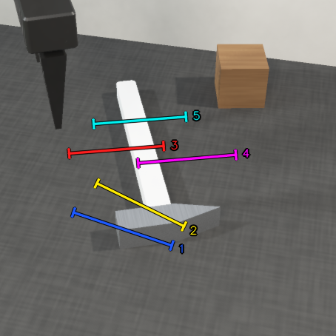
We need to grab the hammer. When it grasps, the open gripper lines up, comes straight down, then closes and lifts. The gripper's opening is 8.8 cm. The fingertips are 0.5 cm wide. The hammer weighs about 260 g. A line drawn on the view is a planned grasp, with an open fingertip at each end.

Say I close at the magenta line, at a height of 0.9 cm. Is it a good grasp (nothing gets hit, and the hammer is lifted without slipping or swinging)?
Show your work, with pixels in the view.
Open fingertips: (138, 163) and (235, 154)
Way in: a finger hits the hammer at (137, 155).
Answer: No
